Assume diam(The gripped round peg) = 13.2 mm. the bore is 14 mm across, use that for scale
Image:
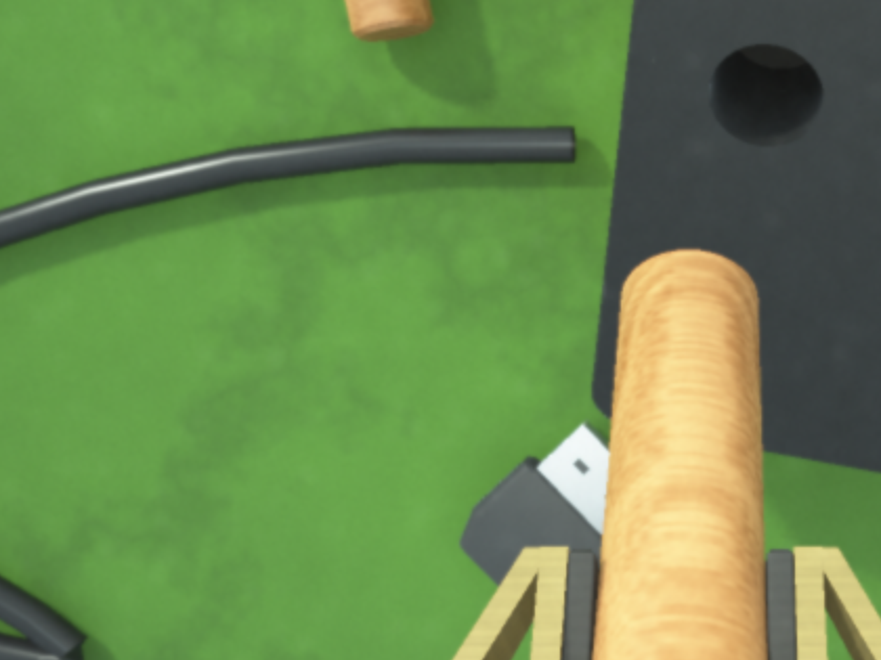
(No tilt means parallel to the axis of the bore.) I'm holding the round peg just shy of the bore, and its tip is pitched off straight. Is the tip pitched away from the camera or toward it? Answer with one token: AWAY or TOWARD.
TOWARD
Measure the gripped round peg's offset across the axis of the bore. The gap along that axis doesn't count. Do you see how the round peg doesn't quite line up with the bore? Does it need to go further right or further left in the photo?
It needs to go further right.
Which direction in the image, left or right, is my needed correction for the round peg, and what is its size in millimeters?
Right, 4 mm
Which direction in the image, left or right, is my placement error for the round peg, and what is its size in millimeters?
Left, 4 mm
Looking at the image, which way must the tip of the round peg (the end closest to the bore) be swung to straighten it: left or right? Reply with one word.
right
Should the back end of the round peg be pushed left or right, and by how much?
Left, 7°
